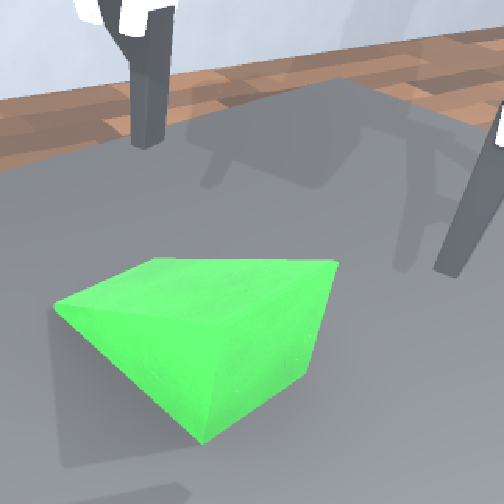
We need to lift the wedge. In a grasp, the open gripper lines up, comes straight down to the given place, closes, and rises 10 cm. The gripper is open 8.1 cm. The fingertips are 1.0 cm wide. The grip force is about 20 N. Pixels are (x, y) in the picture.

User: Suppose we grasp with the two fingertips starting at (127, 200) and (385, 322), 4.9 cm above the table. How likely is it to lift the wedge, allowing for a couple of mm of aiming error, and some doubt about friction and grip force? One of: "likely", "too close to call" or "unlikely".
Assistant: unlikely
